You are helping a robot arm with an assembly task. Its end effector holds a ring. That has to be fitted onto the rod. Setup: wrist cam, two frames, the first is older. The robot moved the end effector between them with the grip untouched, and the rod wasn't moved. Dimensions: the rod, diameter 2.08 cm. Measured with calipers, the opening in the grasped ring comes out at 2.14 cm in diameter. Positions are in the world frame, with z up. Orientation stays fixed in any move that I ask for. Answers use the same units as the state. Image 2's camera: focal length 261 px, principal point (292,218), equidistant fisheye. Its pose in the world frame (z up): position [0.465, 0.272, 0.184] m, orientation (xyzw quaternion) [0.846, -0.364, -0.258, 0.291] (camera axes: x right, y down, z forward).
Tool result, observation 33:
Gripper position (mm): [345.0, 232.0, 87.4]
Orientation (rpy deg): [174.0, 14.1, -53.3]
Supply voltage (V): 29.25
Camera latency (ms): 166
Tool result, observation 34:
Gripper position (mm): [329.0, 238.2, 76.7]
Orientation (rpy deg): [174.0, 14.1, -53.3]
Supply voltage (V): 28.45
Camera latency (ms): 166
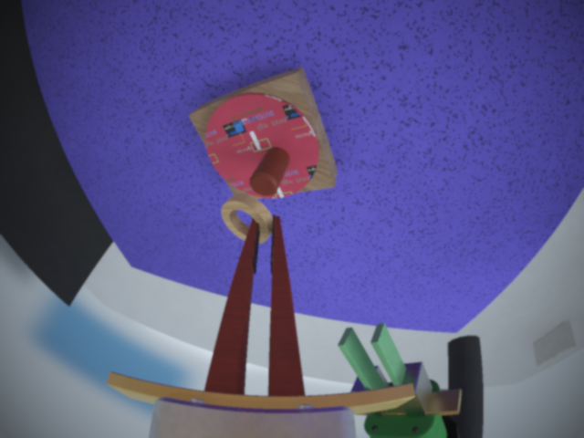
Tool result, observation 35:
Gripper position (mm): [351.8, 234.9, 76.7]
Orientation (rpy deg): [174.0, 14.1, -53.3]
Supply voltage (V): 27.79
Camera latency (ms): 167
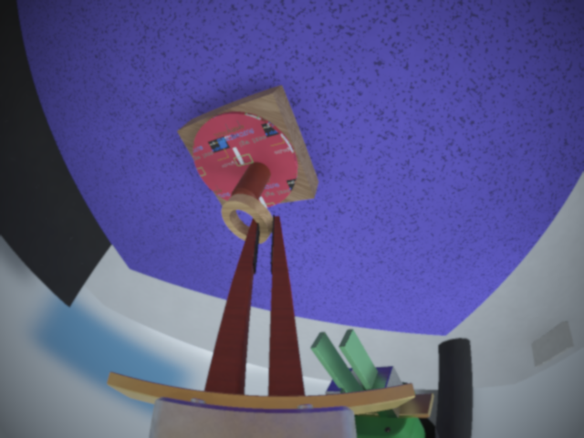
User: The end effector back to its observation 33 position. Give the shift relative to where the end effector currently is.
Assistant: [-6.8, -2.9, 10.7]

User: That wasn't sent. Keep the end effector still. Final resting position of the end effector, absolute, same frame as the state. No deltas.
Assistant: [351.8, 234.9, 76.7]

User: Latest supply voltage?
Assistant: 27.79 V
